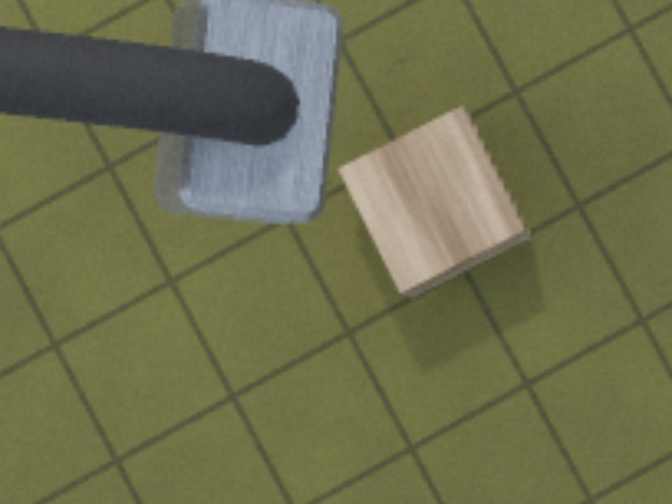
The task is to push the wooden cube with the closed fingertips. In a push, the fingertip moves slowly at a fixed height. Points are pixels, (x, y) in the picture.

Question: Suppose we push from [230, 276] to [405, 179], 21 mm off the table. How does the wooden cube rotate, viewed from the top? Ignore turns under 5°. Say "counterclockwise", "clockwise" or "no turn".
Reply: clockwise
